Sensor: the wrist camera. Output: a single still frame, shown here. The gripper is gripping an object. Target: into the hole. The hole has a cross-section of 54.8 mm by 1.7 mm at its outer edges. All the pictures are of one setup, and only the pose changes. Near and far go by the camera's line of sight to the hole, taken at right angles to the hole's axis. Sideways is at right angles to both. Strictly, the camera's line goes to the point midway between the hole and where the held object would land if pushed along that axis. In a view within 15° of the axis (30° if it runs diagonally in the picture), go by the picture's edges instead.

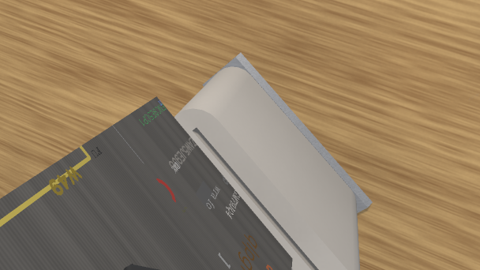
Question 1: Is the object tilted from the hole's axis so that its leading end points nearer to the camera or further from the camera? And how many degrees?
further, 7°

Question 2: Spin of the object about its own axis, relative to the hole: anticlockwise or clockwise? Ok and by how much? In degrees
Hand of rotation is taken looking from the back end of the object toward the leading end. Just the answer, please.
0°

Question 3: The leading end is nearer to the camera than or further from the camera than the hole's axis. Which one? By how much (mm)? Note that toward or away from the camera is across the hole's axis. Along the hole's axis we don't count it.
nearer, 5.2 mm

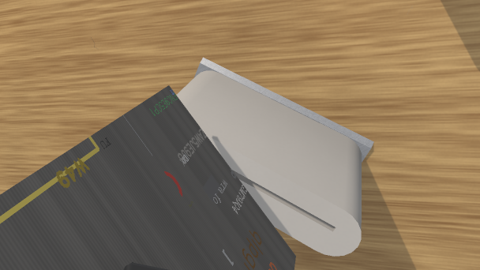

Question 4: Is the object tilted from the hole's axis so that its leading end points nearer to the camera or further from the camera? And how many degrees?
further, 8°

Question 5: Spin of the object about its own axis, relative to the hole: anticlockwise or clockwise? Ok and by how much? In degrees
clockwise, 28°

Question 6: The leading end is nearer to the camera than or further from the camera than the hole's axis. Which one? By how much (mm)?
nearer, 9.1 mm

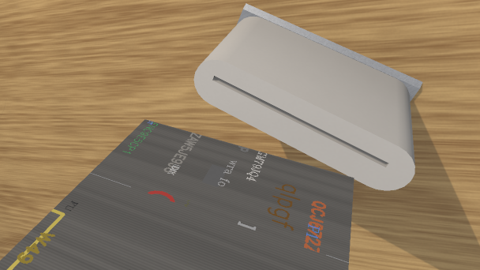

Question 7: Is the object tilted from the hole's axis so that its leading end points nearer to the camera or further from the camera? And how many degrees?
further, 4°

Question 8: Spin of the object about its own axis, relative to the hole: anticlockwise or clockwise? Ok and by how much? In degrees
anticlockwise, 15°

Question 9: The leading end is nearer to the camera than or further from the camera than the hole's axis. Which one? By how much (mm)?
nearer, 1.2 mm

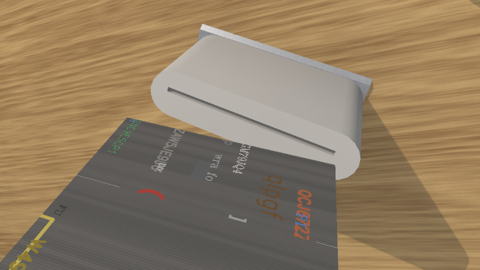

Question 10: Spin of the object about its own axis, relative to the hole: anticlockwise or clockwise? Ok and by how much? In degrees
anticlockwise, 8°

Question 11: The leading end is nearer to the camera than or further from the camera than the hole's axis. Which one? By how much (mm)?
nearer, 6.2 mm

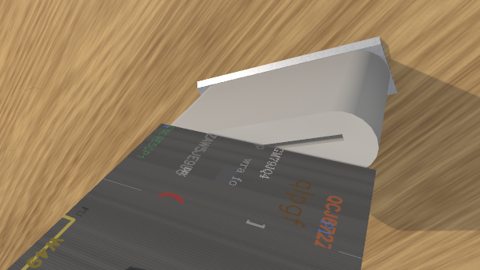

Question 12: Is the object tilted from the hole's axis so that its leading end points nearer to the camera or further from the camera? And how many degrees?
0°

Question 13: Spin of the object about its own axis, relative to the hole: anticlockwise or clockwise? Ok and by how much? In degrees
clockwise, 22°

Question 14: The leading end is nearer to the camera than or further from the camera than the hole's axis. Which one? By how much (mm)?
nearer, 9.3 mm

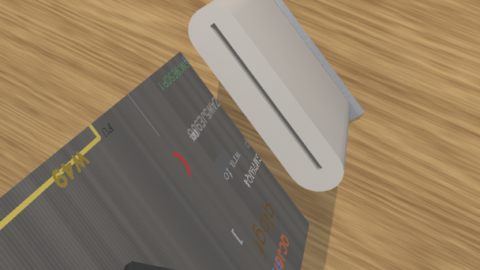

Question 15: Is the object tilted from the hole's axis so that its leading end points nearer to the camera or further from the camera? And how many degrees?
0°

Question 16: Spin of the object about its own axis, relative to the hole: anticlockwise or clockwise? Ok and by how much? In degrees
0°

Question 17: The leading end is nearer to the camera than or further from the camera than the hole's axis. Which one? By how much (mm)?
further, 0.1 mm

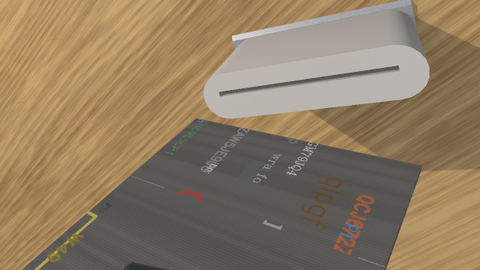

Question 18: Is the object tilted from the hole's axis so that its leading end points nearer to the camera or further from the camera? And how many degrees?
nearer, 10°

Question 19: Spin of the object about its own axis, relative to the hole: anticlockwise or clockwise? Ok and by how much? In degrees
clockwise, 10°

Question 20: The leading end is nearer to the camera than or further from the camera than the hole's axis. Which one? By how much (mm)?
nearer, 1.3 mm

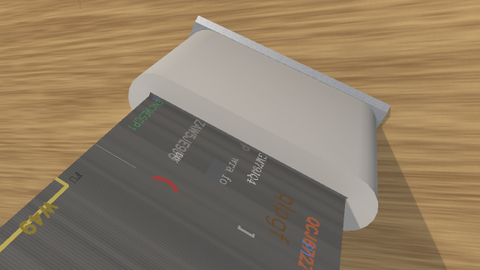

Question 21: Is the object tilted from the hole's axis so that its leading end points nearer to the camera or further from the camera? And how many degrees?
0°

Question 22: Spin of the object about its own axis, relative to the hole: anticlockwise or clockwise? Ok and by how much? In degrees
0°

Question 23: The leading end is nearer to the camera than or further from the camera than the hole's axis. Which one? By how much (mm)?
0.0 mm
